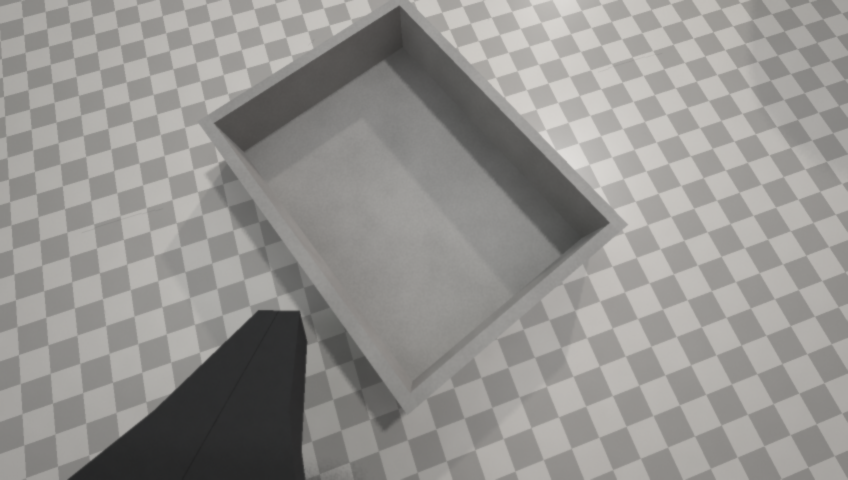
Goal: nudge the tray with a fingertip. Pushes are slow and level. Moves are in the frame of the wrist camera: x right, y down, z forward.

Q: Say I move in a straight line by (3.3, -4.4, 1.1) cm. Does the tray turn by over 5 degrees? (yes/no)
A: no
